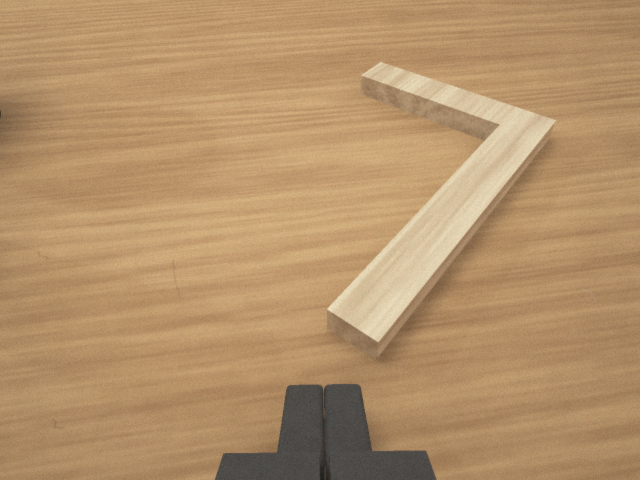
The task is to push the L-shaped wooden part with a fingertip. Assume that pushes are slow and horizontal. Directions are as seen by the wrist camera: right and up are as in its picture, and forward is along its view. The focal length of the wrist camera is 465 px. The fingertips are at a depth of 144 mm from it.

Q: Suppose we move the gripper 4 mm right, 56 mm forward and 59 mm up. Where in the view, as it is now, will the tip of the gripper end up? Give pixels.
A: (332, 218)

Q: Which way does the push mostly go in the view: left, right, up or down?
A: up

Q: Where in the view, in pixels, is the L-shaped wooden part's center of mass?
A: (449, 163)

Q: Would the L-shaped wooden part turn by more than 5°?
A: Yes
